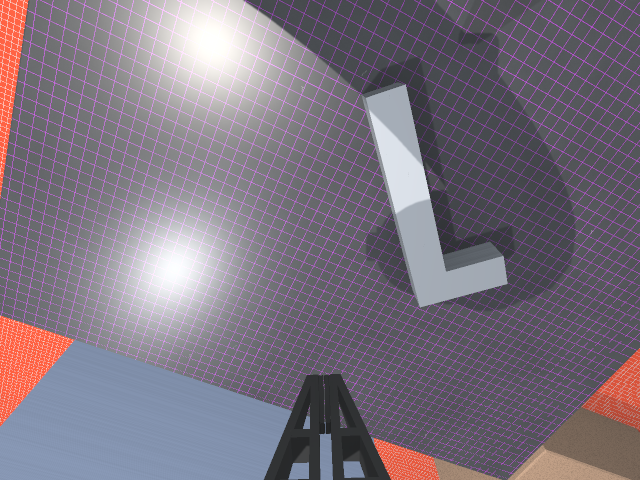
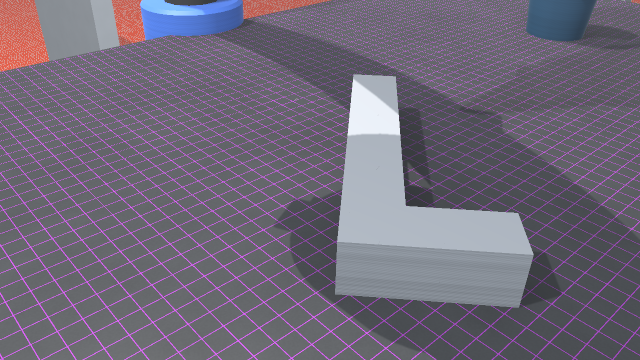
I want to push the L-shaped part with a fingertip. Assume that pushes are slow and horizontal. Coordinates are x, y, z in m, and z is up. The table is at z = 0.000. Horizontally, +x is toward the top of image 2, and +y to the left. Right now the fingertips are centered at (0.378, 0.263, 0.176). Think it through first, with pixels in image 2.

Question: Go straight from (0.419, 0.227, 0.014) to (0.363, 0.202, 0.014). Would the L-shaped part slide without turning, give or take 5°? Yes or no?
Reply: Center of mass: (387, 176)
Path: (316, 106) to (368, 155)
Looking along the push, its line passes 0.001 m left of the center of mass.
The fingertip meets that side 60° from head-on, so it slides along it, and the force ends up left of the center of mass.
That turns it clockwise.
Answer: No
